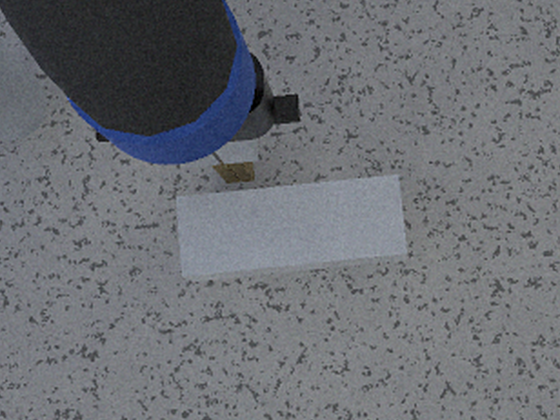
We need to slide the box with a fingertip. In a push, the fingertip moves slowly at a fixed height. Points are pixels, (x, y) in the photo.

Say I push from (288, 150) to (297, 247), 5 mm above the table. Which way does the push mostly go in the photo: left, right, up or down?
down

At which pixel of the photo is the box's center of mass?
(294, 229)

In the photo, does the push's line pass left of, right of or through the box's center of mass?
Through it

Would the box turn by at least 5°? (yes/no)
no
